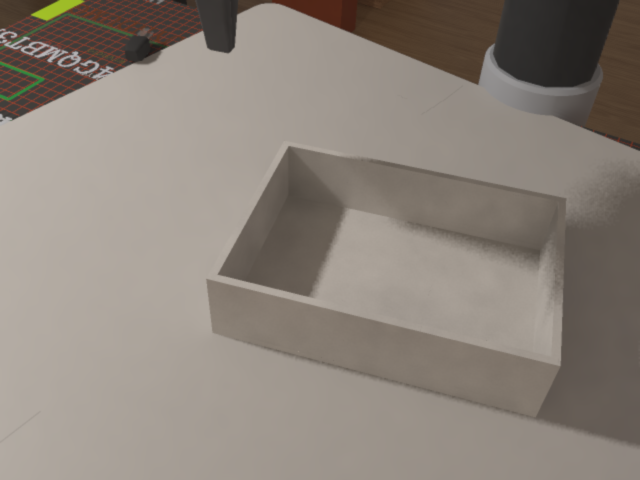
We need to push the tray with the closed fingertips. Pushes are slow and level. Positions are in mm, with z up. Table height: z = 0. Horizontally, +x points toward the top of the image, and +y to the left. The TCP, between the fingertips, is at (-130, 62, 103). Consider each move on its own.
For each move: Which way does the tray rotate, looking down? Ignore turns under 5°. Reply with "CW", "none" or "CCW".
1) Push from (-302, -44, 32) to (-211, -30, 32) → none
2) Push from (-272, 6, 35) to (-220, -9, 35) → CW
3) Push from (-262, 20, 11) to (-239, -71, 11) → CCW
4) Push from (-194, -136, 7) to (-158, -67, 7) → CCW
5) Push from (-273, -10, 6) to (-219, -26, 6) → none
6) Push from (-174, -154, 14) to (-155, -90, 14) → CCW
